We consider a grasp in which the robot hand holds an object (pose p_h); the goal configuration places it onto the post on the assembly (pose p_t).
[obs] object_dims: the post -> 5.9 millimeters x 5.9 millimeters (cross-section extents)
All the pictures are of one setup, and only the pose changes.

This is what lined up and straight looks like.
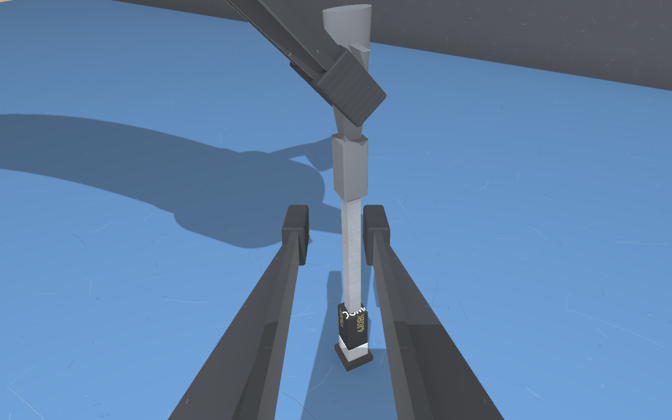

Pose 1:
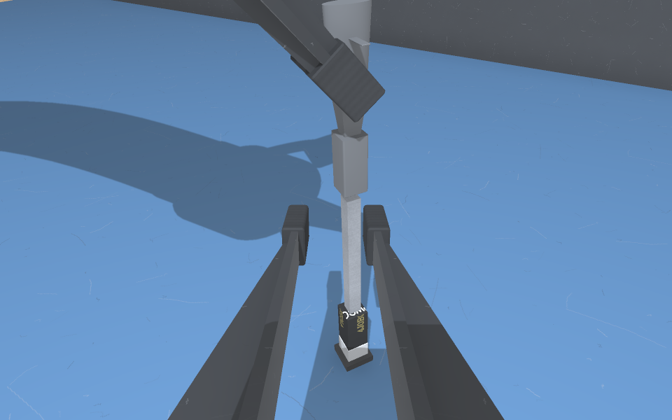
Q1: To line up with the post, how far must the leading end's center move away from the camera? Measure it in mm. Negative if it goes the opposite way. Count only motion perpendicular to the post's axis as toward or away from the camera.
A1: 0
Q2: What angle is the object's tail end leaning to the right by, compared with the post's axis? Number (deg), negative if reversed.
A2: 0
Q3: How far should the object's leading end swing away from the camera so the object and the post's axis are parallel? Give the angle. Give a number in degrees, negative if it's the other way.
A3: 0
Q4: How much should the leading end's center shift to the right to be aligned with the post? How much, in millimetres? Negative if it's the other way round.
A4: 0
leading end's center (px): [350, 188]
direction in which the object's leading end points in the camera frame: [0.04, 0.80, 0.60]

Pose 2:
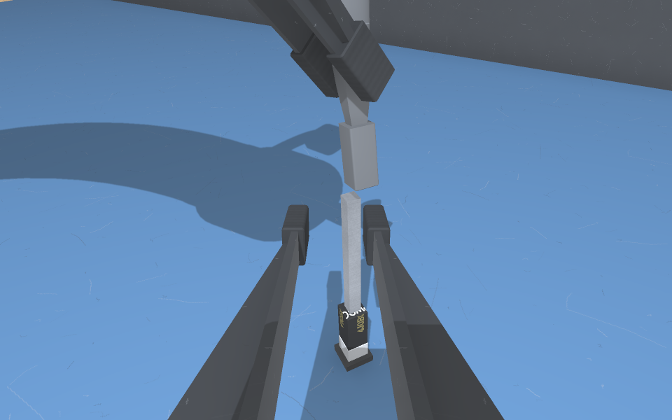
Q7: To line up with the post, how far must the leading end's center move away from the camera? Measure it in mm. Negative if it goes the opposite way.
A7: 0
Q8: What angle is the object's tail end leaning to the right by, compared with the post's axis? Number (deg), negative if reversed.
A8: -4
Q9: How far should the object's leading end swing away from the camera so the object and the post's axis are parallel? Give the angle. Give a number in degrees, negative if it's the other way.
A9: 10
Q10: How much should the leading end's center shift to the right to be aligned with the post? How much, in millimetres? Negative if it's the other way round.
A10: -4
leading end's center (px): [361, 184]
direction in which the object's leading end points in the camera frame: [0.10, 0.89, 0.45]

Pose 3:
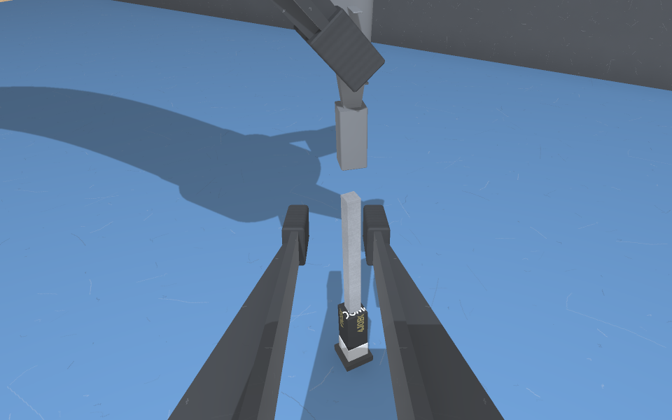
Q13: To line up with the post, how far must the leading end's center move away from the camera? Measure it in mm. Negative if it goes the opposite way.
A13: -7
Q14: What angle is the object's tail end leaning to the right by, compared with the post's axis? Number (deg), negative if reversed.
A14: 0
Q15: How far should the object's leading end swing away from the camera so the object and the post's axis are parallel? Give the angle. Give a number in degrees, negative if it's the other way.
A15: 0
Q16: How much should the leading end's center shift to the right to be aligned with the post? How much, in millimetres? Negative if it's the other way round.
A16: -1
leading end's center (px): [351, 163]
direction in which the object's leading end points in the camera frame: [0.04, 0.80, 0.59]

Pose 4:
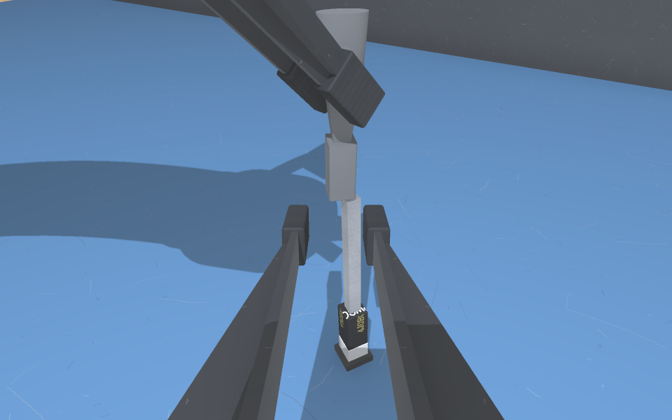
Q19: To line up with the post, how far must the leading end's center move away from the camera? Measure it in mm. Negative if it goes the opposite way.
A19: 0
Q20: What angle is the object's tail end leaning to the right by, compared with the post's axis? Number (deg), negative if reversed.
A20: 2
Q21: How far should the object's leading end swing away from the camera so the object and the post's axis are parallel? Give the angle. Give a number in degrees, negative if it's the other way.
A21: -1
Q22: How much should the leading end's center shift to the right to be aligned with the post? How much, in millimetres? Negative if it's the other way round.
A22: 4
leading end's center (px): [340, 193]
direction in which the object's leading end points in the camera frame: [0.00, 0.79, 0.61]

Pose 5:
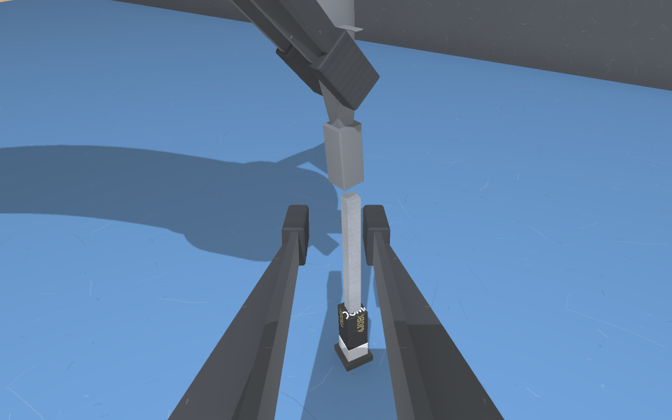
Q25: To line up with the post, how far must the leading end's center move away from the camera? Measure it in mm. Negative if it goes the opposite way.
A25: 0
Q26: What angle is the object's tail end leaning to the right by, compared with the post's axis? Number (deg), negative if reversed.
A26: -3
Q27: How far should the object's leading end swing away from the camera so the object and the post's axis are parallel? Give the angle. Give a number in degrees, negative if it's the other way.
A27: 0
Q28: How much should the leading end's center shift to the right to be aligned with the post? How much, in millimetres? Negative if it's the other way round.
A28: 2
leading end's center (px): [346, 181]
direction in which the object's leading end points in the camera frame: [0.08, 0.81, 0.59]

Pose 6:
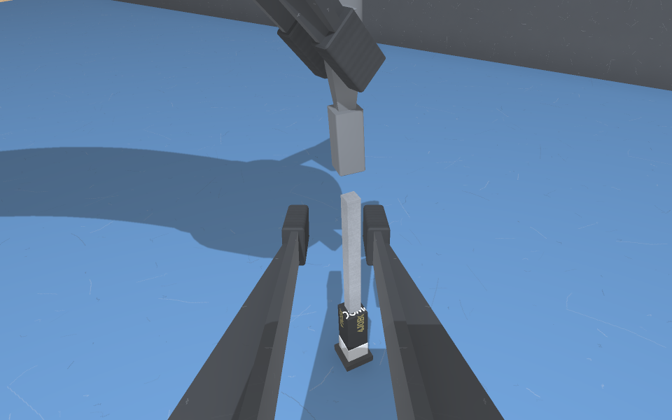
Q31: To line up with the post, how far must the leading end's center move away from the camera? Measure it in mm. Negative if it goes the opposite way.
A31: -1
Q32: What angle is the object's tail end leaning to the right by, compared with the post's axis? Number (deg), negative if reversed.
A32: -2
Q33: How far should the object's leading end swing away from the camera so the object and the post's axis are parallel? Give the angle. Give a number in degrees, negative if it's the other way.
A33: 2
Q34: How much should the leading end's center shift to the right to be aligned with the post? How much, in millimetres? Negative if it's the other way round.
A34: 1
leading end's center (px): [348, 168]
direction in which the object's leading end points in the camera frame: [0.07, 0.82, 0.57]

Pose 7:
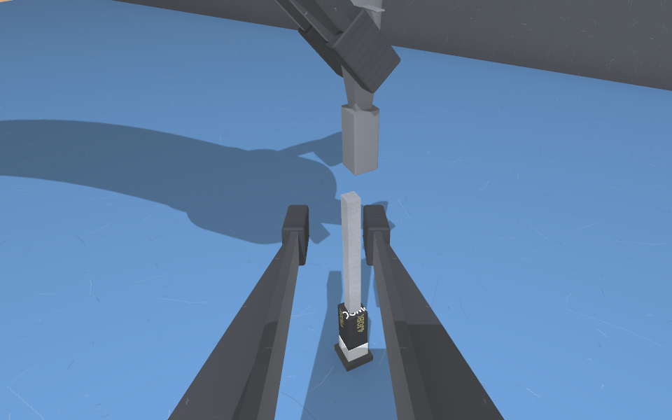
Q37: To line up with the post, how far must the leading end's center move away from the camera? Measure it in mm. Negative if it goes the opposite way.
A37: -2
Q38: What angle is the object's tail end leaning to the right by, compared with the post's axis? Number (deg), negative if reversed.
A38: 0
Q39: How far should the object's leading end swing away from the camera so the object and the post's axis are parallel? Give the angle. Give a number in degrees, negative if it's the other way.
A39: 0
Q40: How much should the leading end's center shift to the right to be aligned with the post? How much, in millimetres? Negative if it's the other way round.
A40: -4
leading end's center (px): [360, 166]
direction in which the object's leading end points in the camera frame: [0.04, 0.80, 0.59]
